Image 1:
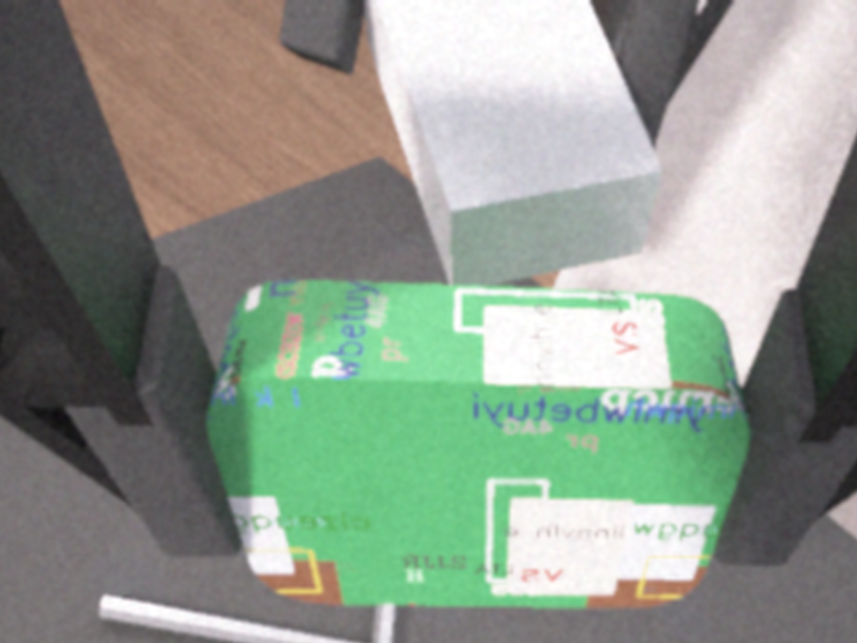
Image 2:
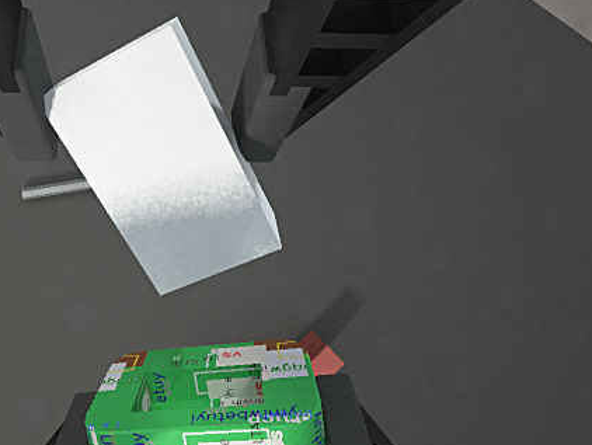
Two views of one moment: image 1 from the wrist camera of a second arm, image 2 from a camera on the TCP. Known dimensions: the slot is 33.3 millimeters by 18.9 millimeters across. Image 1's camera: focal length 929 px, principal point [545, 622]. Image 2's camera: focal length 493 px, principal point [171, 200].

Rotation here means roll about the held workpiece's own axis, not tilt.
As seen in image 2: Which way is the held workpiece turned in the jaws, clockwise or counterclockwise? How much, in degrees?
Clockwise, 8.6°
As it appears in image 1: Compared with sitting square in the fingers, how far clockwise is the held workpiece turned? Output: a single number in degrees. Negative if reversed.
-8.6
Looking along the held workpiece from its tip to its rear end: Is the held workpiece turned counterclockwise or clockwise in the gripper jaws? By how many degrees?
Counterclockwise, 8.6°
